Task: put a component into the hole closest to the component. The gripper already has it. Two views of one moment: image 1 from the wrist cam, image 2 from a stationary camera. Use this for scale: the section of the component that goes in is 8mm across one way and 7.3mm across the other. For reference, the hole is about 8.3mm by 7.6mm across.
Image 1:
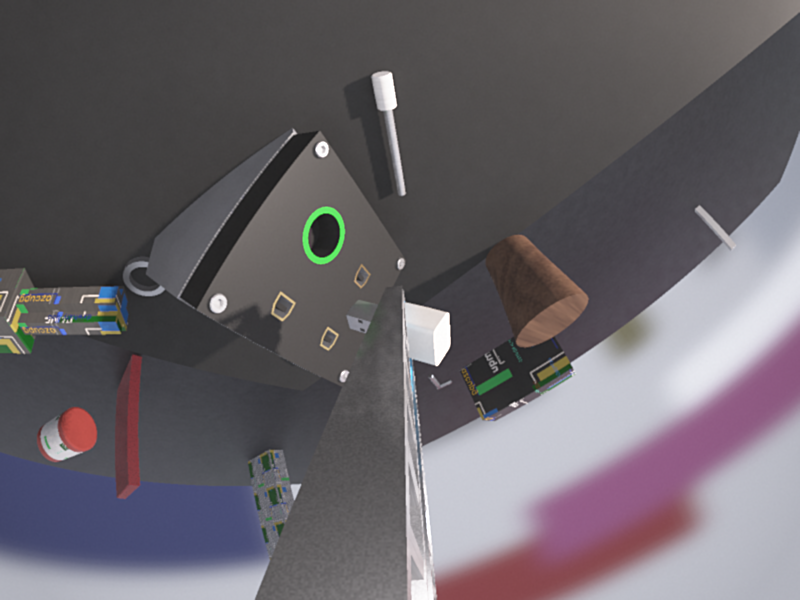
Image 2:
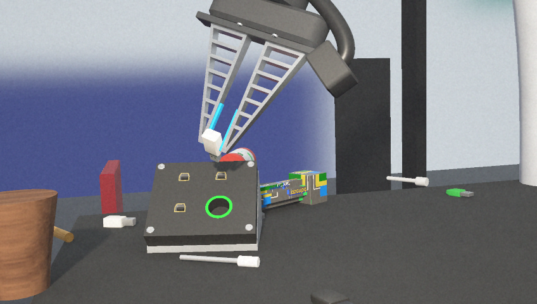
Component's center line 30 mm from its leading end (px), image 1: (435,337)
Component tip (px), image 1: (354,315)
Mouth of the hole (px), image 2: (221,175)
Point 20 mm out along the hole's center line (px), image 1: (316,321)
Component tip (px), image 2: (216,158)
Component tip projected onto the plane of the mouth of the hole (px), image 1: (290,292)

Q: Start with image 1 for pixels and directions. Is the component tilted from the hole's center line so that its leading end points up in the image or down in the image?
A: Down
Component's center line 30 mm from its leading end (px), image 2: (211,136)
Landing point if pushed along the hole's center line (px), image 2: (221,181)

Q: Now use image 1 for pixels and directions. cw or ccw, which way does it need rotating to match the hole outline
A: ccw
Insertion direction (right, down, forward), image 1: [-0.83, -0.24, 0.50]

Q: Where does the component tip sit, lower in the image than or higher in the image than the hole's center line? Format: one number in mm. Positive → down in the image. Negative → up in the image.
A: -6.7

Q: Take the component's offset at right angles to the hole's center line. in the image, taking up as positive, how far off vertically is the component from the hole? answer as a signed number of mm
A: +6.7 mm
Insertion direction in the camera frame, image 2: [0.04, 0.65, 0.76]
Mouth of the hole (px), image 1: (282,307)
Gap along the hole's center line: 33.9 mm
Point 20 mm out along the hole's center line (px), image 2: (218,162)
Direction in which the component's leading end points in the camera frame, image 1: [-0.86, -0.20, 0.47]

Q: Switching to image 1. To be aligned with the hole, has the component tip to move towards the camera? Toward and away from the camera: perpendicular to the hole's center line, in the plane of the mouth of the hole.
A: Yes

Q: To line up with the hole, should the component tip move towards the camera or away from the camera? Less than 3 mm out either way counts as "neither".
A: neither
